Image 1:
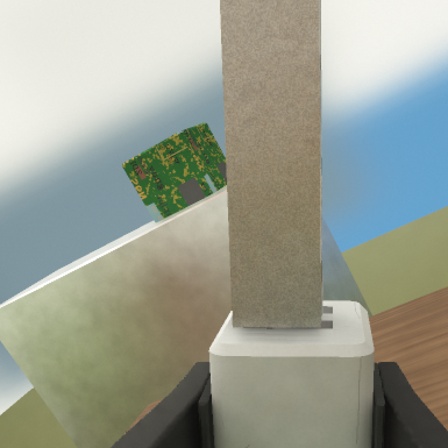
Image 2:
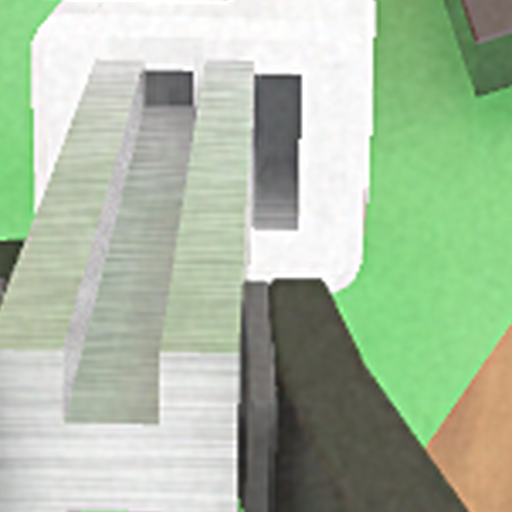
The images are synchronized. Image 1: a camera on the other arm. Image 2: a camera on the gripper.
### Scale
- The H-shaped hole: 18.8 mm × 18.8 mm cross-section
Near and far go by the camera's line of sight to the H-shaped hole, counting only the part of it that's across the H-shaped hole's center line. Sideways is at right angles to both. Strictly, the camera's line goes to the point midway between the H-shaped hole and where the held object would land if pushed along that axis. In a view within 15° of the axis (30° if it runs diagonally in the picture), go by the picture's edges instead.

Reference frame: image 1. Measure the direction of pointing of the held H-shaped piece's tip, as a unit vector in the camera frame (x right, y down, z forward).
[0.00, 0.97, 0.24]

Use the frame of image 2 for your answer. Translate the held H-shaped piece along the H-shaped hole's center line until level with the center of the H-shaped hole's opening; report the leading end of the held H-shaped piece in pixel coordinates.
[175, 133]

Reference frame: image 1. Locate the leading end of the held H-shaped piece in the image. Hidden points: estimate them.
[280, 319]

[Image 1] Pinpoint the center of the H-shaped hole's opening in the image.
[290, 316]

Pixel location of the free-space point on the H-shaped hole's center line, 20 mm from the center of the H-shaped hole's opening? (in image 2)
[199, 205]

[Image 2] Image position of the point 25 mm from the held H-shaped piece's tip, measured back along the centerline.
[162, 203]

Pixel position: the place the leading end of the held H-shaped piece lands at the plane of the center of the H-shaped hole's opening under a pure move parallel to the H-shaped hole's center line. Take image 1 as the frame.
[280, 322]

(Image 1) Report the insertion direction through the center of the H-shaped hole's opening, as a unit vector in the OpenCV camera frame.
[0.00, 0.95, 0.31]

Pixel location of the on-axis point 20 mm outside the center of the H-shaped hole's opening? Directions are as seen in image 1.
[289, 226]

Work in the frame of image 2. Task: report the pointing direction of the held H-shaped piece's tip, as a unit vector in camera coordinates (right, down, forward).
[0.04, -0.33, 0.94]

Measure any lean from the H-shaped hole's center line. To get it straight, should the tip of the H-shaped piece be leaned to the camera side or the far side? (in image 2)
Lean it 2° to the camera side.

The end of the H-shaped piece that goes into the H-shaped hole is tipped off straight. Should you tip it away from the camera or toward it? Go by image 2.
toward

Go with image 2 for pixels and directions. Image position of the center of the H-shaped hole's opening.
[218, 150]

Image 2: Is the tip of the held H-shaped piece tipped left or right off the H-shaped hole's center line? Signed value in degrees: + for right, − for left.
-4

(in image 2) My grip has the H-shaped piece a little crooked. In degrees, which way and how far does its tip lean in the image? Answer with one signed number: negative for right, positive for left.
4°

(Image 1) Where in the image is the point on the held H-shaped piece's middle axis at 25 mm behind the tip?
[277, 200]

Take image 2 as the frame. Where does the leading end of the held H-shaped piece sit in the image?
[174, 136]
